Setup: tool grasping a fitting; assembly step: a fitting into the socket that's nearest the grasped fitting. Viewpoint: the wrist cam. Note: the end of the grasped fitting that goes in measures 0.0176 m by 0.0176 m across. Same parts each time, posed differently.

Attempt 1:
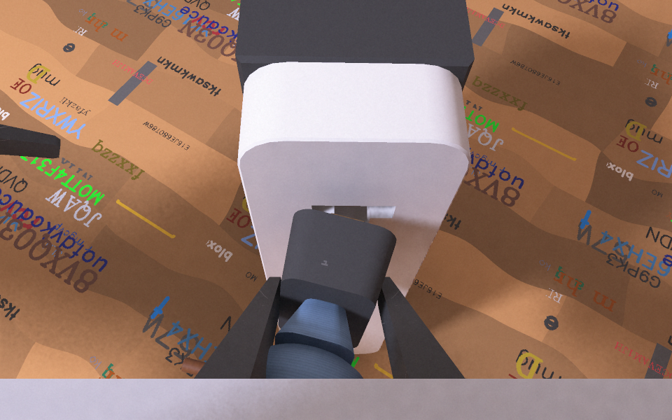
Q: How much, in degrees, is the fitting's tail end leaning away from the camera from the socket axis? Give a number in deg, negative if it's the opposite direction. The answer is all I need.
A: -8

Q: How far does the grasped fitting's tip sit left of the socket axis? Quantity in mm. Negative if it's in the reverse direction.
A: 1.3

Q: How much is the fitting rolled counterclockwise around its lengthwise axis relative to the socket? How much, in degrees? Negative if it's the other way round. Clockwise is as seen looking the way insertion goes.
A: -4

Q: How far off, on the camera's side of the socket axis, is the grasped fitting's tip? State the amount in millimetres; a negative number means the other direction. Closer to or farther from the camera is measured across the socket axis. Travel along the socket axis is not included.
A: 2.1

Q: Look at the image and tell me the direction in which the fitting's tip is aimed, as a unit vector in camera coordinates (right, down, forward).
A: [0.23, -0.81, 0.54]

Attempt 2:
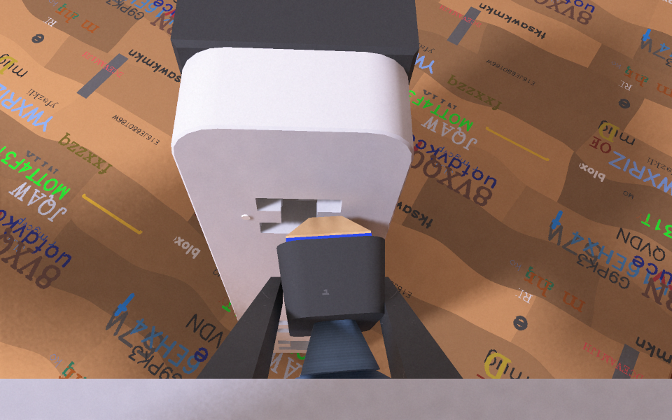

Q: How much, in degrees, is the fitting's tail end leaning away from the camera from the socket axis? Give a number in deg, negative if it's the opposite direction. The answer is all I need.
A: 7

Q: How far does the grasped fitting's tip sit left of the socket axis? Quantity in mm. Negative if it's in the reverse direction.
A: -5.8

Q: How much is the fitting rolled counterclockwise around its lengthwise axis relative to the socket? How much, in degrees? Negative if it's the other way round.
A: 0

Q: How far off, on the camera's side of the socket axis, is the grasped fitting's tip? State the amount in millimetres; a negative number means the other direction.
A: 1.7

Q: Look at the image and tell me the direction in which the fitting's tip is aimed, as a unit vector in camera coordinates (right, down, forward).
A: [-0.08, -0.94, 0.34]

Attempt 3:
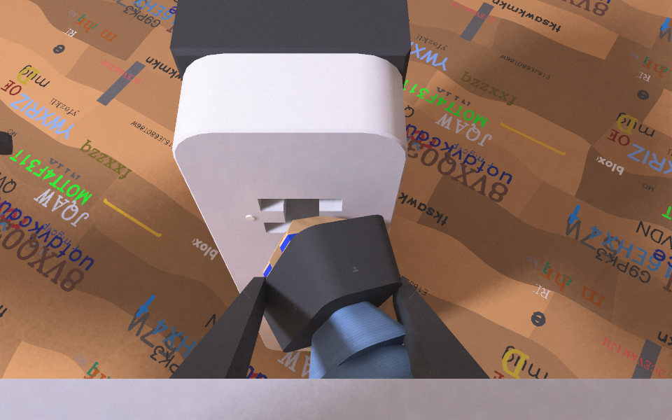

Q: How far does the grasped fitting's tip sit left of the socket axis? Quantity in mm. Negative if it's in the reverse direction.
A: 0.0

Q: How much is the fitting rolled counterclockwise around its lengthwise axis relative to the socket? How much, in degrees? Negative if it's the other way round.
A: -23

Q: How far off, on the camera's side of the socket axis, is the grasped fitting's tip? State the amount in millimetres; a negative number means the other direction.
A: 2.5

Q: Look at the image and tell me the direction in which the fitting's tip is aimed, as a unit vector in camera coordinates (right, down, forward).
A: [-0.37, -0.83, 0.41]

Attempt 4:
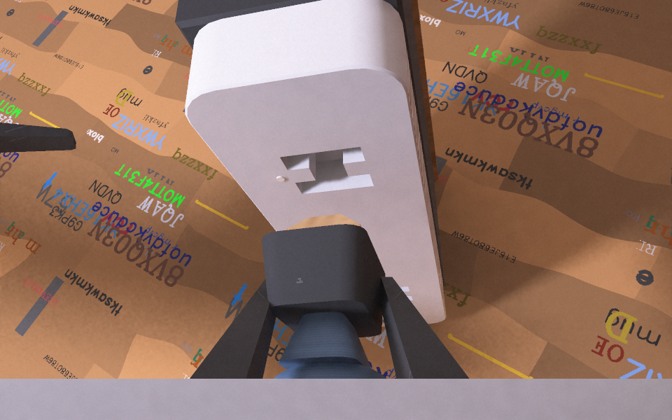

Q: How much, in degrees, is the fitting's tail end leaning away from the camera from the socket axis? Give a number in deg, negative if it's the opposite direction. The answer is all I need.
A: 0

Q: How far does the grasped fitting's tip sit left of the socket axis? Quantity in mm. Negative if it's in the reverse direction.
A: 0.2

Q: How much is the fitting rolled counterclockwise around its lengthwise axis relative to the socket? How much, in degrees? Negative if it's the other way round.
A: 0

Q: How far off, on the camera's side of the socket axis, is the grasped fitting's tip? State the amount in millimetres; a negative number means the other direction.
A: 0.0

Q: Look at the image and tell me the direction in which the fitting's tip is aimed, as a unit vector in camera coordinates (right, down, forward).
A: [-0.01, -0.90, 0.44]

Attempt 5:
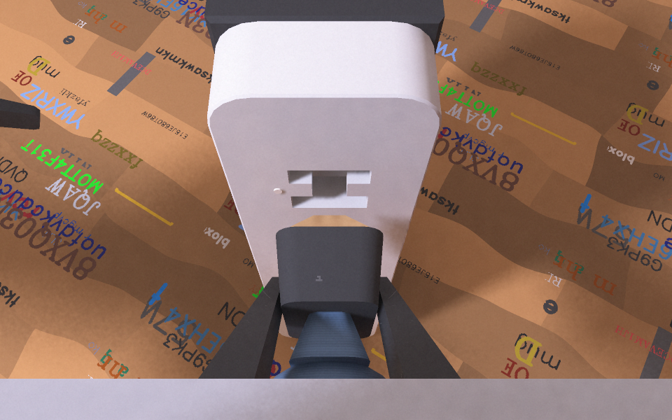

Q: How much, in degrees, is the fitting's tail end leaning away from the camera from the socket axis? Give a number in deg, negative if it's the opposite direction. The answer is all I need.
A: 0

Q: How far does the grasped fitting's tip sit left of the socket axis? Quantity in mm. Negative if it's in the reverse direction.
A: 0.0

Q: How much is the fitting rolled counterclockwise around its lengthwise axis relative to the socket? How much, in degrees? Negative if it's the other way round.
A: 0

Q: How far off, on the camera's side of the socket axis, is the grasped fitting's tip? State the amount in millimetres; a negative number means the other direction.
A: 0.0

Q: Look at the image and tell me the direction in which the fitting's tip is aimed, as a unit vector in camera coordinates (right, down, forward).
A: [0.00, -0.89, 0.45]
